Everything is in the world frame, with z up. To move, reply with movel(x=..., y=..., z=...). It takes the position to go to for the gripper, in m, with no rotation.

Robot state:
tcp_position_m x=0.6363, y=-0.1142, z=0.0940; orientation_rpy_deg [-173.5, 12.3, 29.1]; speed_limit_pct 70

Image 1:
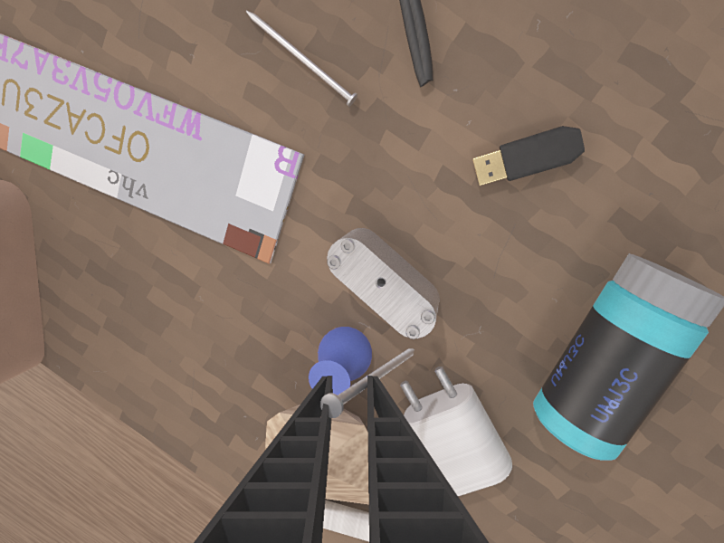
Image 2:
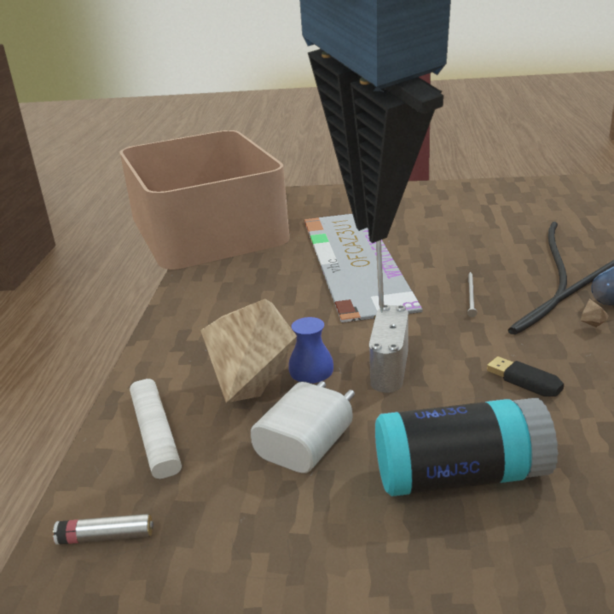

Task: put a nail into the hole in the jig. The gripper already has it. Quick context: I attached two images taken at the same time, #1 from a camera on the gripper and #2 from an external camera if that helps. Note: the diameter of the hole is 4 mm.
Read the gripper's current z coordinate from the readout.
0.0940
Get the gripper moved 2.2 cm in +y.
movel(x=0.6363, y=-0.0922, z=0.0940)
